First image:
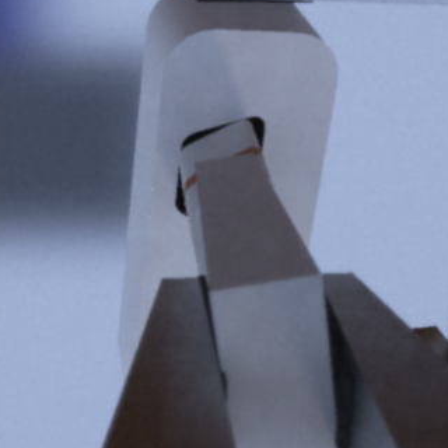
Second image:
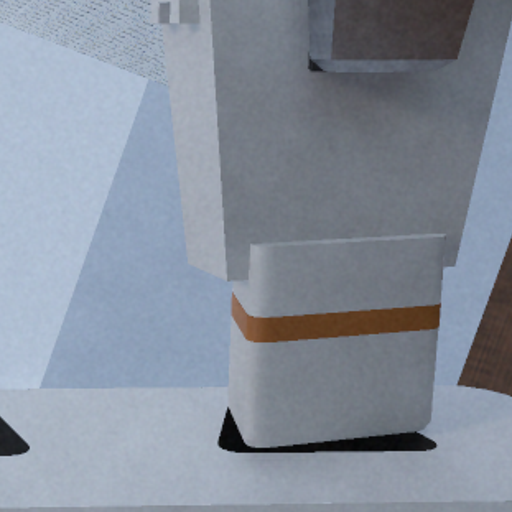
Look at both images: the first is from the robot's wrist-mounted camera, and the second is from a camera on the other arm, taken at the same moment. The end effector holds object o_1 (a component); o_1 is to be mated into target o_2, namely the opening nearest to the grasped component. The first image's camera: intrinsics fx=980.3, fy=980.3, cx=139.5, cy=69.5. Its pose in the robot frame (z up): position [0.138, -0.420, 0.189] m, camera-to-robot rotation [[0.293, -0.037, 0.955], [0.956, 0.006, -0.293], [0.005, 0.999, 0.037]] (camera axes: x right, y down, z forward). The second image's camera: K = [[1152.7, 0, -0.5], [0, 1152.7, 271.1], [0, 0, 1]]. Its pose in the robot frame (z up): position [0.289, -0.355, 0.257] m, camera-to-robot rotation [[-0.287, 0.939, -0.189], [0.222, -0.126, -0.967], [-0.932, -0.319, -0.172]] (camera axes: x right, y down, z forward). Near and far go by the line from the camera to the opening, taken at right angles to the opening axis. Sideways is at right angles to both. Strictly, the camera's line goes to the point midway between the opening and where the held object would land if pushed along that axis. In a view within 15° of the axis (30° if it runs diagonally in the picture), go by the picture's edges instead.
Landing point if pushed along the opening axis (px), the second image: [311, 425]

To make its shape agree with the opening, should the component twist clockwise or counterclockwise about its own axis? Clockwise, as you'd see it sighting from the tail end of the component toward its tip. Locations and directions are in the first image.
Clockwise
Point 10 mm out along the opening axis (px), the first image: [232, 211]
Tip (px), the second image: [311, 420]
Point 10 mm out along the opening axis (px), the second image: [321, 317]
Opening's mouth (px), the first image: [218, 175]

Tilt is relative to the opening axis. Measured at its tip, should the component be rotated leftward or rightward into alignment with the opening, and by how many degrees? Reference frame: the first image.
Leftward, 3°

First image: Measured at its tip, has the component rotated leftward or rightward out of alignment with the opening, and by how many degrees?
Rightward, 3°
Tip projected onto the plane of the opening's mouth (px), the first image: [219, 176]

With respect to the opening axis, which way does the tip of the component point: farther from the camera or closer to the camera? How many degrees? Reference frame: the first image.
1° farther
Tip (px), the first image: [219, 177]
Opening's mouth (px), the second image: [312, 424]
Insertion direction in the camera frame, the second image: [0.00, 0.96, 0.27]
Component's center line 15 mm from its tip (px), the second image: [321, 254]

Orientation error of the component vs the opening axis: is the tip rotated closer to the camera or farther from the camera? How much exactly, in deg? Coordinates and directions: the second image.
3° closer

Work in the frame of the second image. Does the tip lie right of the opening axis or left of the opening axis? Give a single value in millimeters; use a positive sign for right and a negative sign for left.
-0.1
